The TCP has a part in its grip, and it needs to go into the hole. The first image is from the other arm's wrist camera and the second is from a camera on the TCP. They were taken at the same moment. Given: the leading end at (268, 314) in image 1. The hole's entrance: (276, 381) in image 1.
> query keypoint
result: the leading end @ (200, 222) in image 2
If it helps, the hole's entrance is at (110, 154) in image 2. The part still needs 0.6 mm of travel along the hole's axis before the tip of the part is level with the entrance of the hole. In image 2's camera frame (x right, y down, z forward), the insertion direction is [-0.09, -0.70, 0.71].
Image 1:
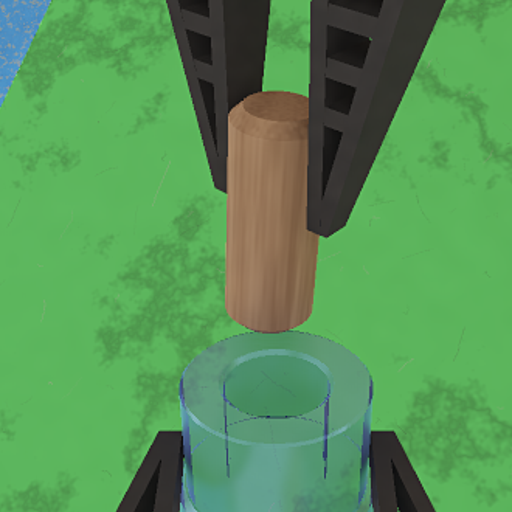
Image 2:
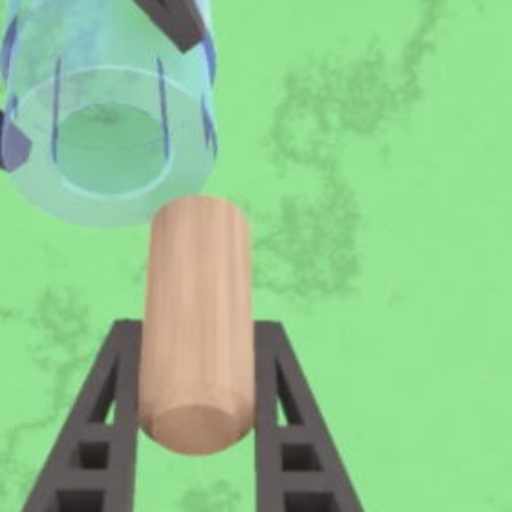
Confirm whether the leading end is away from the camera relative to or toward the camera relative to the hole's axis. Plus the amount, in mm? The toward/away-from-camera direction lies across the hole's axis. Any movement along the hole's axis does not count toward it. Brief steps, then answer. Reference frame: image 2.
Image 2: leading end at (200, 222), hole at (110, 154)
Image 1: leading end at (268, 314), hole at (276, 381)
Let g be the gap along the axis, d the offset away from image 2's camera, and s the offset to the right in image 2
s ≈ 12.4 mm
In image 2 it looks 10.5 mm out along the axis: 0.65 g + 0.76 d - 0.05 s = 10.5
In image 1 it looks -1.3 mm across the axis (right is positive): 0.61 d - 0.79 s = -1.3
Solving: g = 0.8 mm, d = 13.9 mm
Answer: away, 13.9 mm

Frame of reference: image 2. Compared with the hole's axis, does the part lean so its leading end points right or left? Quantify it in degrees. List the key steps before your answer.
Leading end at (200, 222)
30 mm back along its center line: (196, 380)
If it were straight, that would be at (216, 382)
The difference has a component of 19.5 px left
At about 7.64 px/mm, that's 19.5 / 7.64 = 2.6 mm
Its tail end leans asin(2.6 / 30) = 5° that way, so its leading end points right
Answer: right, 5°

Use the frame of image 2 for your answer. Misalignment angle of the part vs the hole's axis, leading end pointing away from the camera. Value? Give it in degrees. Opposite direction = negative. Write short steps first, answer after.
If it were straight, the part would be seen about 44° from end-on
It's seen about 43° from end-on
Its tail end leans 44 - 43 = 1° toward the camera, so its leading end points away from the camera
Answer: 1
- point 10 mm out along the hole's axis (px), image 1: (276, 328)
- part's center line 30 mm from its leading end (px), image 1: (277, 155)
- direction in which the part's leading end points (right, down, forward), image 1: [-0.06, 0.78, 0.62]
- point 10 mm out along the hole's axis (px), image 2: (111, 202)
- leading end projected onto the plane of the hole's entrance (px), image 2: (199, 220)
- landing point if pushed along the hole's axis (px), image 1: (268, 317)
